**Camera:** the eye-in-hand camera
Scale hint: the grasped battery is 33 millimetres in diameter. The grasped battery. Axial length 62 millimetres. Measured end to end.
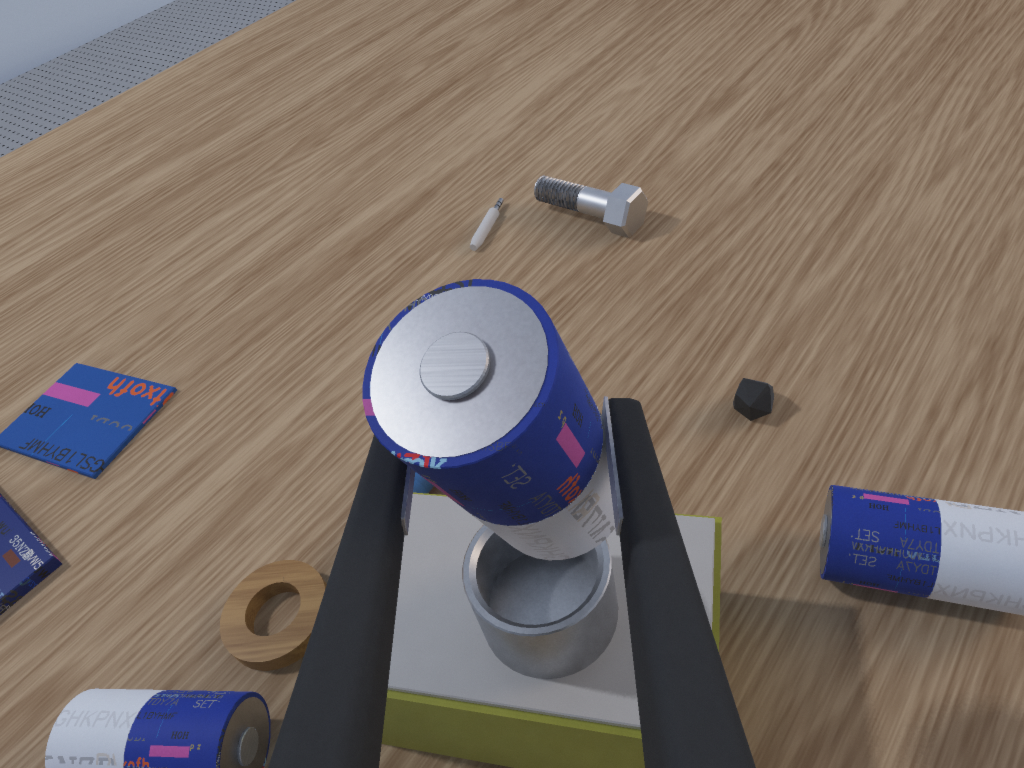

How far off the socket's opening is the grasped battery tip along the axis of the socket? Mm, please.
38.0 mm
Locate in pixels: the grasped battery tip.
[557, 487]
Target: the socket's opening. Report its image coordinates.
[535, 562]
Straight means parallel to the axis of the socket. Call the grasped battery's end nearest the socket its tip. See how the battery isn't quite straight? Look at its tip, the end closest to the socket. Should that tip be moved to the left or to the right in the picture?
Left
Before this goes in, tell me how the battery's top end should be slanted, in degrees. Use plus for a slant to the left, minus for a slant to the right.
-12°
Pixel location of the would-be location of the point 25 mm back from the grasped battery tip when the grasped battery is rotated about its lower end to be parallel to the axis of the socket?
[541, 416]
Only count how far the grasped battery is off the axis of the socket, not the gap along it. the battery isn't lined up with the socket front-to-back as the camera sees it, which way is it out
forward, toward the camera
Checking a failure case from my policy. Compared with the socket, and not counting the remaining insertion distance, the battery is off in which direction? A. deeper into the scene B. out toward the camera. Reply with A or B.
B
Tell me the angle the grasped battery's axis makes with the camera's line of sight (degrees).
23 deg
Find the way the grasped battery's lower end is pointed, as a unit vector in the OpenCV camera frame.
[0.31, 0.43, 0.85]
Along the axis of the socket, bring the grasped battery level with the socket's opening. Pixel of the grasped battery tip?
[575, 571]
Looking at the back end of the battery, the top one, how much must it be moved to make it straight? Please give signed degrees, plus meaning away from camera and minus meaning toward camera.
+14°
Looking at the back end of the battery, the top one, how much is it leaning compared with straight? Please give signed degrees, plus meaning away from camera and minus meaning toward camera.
-14°
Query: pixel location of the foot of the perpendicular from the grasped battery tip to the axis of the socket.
[511, 479]
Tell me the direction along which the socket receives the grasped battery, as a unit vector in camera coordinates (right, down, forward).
[0.17, 0.68, 0.71]
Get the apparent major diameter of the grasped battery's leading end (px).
145 px
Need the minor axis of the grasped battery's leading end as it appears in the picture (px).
134 px
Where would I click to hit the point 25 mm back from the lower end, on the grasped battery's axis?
[524, 448]
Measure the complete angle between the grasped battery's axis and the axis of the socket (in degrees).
18 deg
